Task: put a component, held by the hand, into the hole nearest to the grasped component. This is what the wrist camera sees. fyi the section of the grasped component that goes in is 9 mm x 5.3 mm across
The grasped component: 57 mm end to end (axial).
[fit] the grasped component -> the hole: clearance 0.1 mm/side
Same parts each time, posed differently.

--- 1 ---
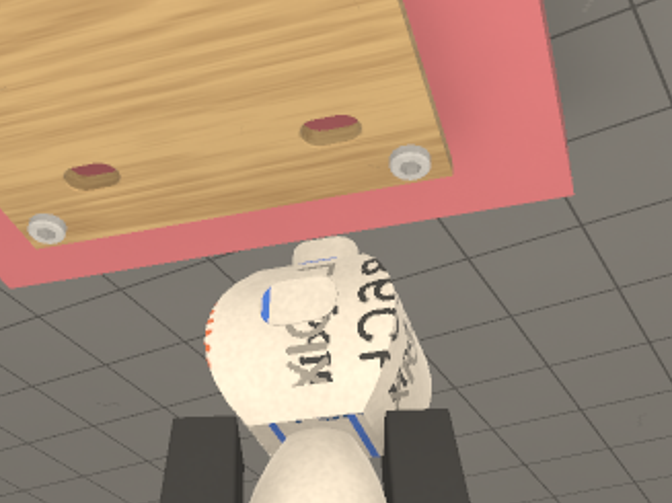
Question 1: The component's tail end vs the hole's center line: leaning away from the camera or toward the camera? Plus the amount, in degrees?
0 deg

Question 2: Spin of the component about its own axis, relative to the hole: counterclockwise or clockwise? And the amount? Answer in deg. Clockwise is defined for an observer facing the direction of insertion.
0 deg

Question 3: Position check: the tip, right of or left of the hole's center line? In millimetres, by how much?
0 mm

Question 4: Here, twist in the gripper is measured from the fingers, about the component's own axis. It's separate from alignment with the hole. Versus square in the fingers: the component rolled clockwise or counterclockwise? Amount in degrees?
Counterclockwise, 17 deg

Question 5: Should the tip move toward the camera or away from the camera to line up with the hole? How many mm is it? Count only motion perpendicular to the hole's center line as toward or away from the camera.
0 mm

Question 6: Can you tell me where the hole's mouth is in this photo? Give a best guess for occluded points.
(330, 131)

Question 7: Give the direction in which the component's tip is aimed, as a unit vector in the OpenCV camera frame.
[0.03, -0.82, 0.57]

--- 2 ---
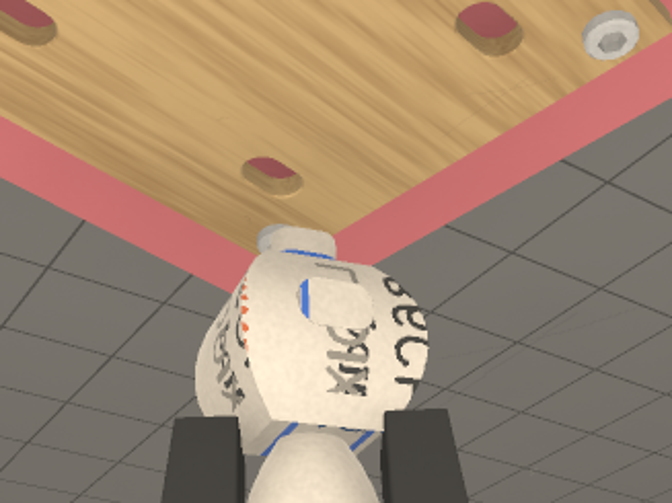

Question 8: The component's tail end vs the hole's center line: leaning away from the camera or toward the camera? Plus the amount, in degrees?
Away, 5 deg

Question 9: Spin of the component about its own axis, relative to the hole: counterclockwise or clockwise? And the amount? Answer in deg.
Counterclockwise, 25 deg

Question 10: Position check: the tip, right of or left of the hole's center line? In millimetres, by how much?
Right, 4 mm

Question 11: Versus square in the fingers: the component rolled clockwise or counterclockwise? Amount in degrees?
Clockwise, 22 deg

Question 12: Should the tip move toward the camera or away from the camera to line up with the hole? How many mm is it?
Toward, 4 mm

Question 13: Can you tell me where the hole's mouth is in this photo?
(272, 178)

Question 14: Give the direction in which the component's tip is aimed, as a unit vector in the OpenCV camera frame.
[-0.04, -0.88, 0.48]

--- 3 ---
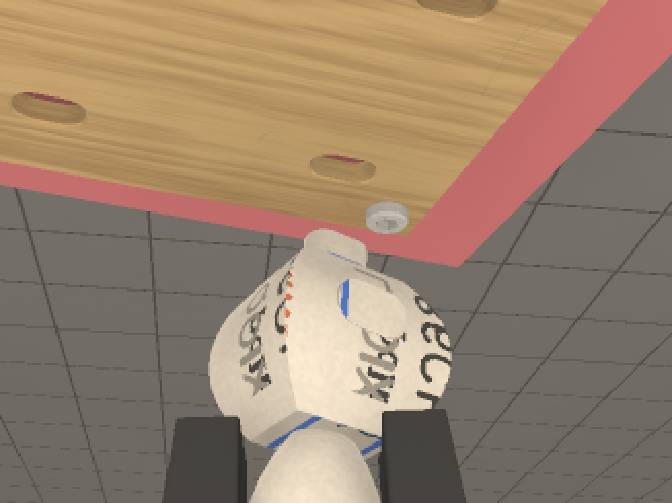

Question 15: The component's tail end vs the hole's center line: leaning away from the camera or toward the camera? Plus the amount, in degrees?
Toward, 6 deg

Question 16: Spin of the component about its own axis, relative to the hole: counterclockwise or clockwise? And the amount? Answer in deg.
Clockwise, 13 deg

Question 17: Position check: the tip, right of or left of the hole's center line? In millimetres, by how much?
Left, 1 mm

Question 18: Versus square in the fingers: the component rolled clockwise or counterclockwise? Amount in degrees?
Clockwise, 32 deg

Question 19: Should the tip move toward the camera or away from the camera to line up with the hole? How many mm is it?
Toward, 2 mm

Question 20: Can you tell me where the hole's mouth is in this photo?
(343, 169)

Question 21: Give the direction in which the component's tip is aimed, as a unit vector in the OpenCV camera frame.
[0.07, -0.85, 0.52]

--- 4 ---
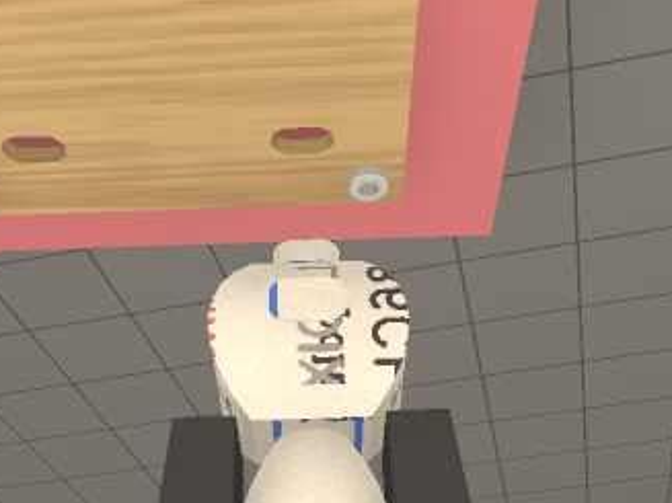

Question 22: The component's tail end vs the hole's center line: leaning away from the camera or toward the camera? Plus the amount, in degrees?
0 deg

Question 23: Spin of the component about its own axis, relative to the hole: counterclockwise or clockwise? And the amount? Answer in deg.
0 deg

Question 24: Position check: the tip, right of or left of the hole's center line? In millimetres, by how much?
0 mm

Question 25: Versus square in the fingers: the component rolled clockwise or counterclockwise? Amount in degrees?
0 deg

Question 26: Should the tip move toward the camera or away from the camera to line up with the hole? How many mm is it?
0 mm

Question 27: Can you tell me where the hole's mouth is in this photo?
(302, 142)

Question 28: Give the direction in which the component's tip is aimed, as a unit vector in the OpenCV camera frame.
[-0.03, -0.82, 0.57]

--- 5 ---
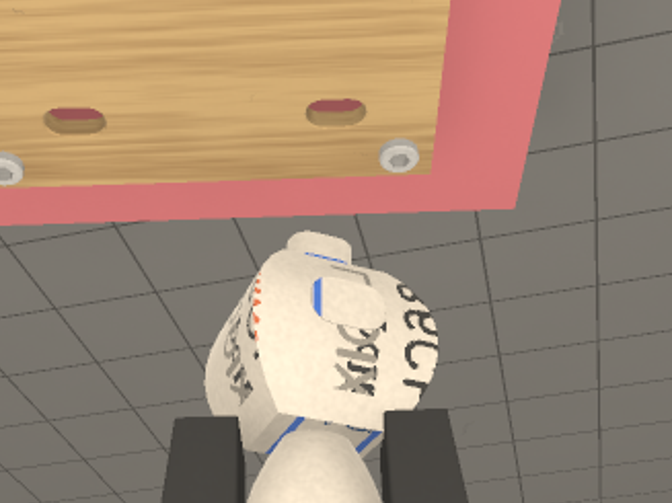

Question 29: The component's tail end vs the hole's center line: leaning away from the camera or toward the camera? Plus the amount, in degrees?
Away, 3 deg

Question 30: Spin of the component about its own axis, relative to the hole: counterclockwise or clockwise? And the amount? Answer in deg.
Clockwise, 22 deg

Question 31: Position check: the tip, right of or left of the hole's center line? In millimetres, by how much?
Left, 3 mm

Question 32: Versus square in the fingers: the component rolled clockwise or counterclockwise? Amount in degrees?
Clockwise, 22 deg

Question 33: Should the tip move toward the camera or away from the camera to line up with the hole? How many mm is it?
Away, 2 mm

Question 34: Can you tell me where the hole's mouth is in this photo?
(336, 114)

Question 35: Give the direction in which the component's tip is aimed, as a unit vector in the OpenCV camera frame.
[0.01, -0.85, 0.53]

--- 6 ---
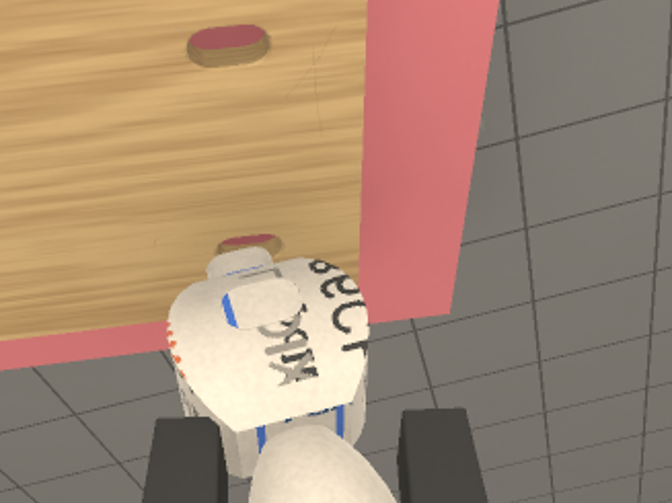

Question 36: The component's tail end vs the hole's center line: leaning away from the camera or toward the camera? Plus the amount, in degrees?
Toward, 1 deg

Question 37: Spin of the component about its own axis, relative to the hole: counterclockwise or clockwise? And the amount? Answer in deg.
0 deg

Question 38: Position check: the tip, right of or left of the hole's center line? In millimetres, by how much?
Left, 2 mm

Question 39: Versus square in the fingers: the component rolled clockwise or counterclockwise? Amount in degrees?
0 deg

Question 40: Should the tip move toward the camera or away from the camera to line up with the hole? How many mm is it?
Away, 1 mm

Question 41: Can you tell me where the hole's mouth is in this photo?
(249, 249)

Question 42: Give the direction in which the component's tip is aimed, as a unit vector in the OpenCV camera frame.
[-0.28, -0.77, 0.58]

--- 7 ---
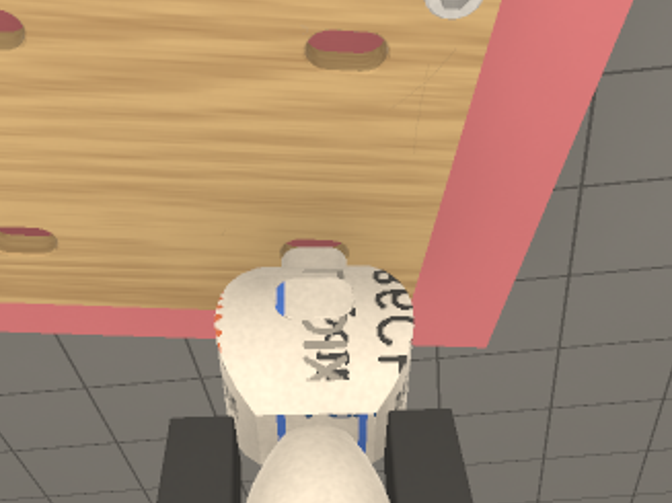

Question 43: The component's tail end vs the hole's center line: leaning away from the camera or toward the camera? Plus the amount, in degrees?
Toward, 3 deg

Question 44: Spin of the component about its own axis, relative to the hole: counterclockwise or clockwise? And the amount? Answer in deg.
Counterclockwise, 7 deg

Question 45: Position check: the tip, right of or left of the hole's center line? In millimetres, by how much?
0 mm

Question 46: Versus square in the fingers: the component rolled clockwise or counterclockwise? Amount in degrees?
0 deg

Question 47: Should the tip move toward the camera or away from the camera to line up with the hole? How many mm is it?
0 mm

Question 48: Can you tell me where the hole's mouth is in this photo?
(314, 253)

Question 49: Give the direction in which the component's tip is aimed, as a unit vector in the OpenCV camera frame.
[-0.01, -0.78, 0.63]

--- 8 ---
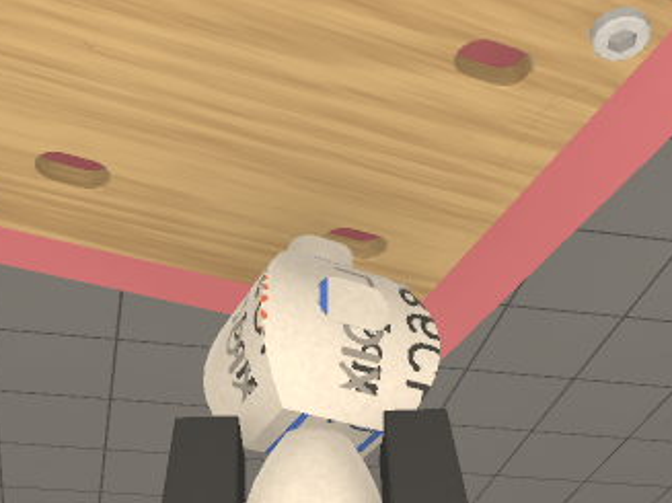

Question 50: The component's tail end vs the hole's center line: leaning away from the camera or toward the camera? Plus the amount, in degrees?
0 deg

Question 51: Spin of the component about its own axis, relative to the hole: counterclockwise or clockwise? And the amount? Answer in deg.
Clockwise, 1 deg

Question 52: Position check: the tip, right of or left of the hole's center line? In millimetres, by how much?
Left, 5 mm

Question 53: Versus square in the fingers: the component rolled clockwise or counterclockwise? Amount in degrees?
Clockwise, 26 deg

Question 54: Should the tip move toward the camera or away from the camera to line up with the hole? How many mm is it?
Away, 2 mm

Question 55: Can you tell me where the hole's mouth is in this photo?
(355, 244)

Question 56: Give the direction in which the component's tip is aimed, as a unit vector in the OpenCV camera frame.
[0.02, -0.82, 0.57]
